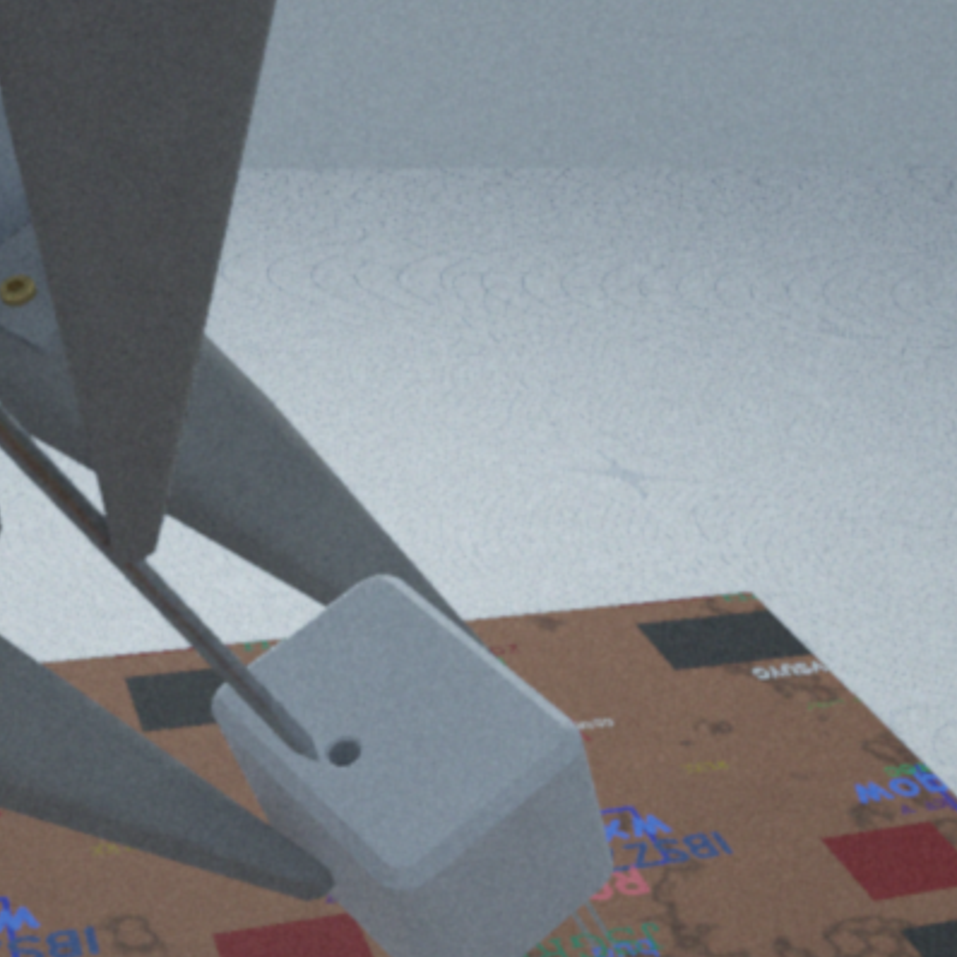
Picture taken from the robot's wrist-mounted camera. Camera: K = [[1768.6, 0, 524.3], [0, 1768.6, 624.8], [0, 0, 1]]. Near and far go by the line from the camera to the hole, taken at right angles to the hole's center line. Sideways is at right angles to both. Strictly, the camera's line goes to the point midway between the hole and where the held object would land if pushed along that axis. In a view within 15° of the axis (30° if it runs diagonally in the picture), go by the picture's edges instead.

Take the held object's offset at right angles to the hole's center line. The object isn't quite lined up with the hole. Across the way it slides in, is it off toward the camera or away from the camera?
toward
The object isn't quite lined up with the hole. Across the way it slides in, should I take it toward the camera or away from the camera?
away
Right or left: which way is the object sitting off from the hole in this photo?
left
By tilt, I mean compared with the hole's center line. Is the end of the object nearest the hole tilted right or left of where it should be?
right
